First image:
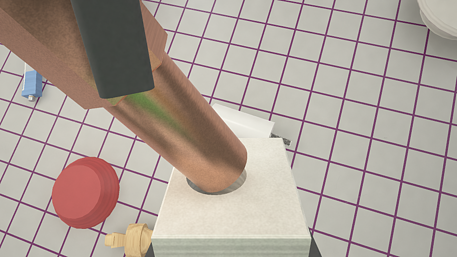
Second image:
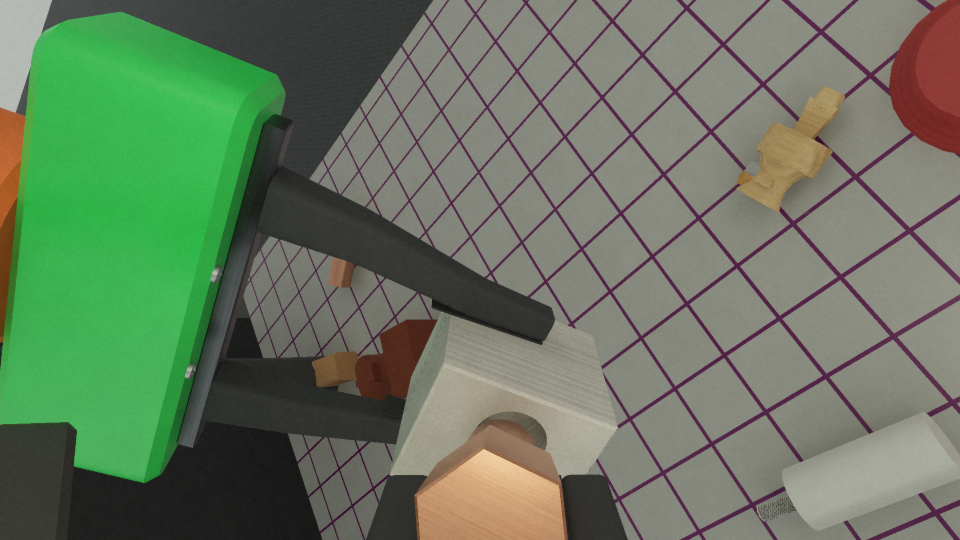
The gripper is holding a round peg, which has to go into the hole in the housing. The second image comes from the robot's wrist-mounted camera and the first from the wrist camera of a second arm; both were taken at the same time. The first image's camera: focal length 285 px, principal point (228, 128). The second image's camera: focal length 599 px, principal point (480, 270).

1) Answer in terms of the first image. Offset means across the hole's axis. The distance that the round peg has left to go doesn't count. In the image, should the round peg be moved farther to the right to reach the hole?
No
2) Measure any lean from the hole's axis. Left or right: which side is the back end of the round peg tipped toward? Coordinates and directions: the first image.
Left
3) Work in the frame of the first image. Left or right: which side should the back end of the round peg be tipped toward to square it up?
Right
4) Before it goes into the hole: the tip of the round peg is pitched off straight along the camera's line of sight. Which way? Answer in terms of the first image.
Away from the lens
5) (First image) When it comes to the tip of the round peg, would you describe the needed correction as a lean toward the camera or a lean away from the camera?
Toward
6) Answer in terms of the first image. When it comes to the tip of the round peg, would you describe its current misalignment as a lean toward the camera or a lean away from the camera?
Away
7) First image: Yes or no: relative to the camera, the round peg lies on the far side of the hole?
No
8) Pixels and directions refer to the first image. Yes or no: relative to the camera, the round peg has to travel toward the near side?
No
